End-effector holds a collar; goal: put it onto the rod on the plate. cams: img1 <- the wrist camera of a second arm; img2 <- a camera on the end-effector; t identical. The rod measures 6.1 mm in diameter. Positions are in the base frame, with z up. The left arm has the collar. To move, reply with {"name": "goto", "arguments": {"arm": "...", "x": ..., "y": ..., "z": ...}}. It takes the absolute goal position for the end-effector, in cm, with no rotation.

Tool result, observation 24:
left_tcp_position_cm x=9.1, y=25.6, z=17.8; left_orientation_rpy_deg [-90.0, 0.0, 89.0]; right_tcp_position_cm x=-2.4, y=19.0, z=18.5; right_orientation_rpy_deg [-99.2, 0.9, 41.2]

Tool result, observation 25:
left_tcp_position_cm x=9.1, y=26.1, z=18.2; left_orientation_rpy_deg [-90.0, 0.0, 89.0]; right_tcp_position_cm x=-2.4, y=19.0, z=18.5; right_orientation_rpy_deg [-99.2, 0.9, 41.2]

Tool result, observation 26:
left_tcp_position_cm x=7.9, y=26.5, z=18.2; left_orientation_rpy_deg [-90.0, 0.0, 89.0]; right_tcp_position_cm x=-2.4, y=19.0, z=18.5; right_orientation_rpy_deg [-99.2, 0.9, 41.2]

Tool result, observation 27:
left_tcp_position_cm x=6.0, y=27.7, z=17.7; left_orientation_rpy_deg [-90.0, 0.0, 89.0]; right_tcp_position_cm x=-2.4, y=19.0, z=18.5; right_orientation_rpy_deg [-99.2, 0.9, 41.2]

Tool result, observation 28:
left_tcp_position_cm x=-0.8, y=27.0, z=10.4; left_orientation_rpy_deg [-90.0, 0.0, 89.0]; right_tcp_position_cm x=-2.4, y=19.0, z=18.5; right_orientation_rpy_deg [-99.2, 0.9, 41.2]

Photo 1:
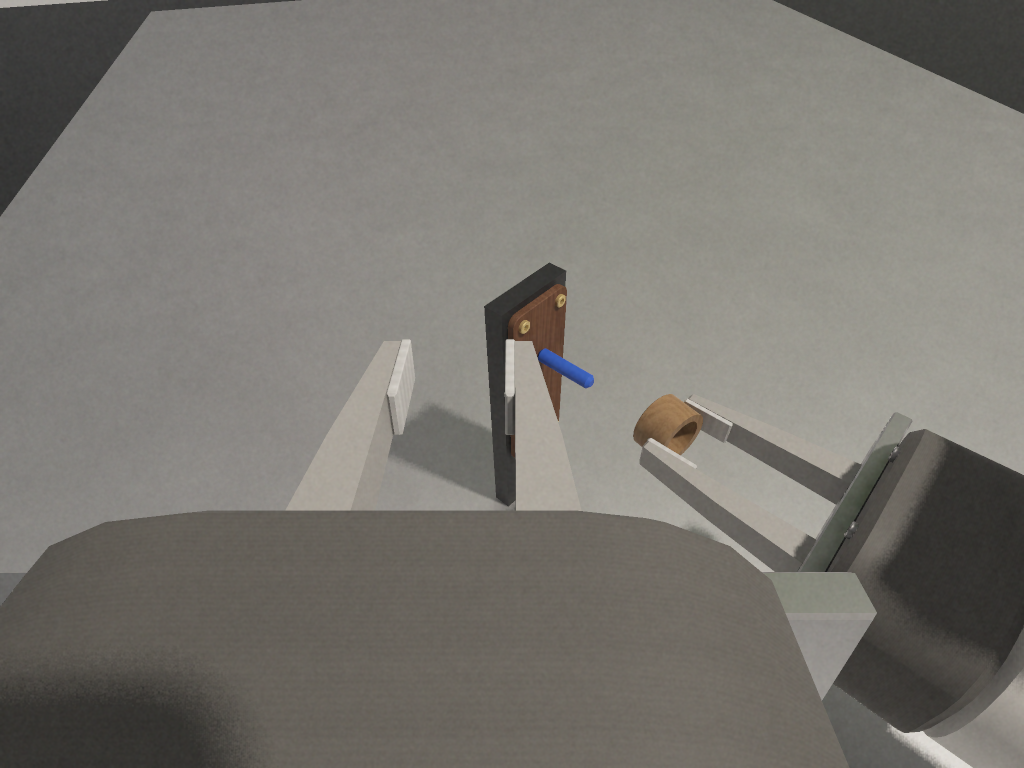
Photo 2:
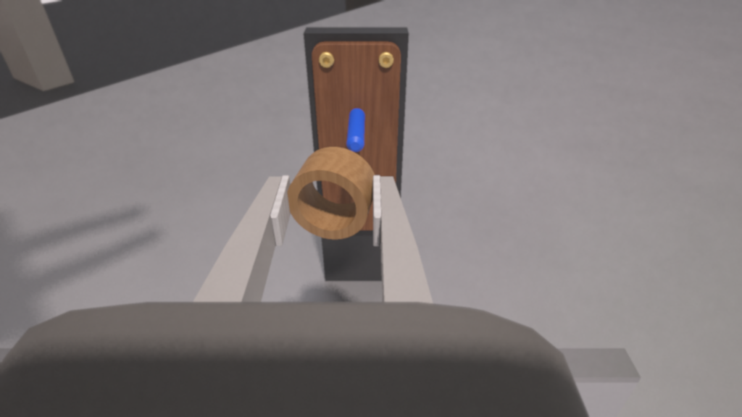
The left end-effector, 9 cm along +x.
{"name": "goto", "arguments": {"arm": "left", "x": 8.2, "y": 27.0, "z": 10.4}}
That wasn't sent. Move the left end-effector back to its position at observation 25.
{"name": "goto", "arguments": {"arm": "left", "x": 9.1, "y": 26.1, "z": 18.2}}
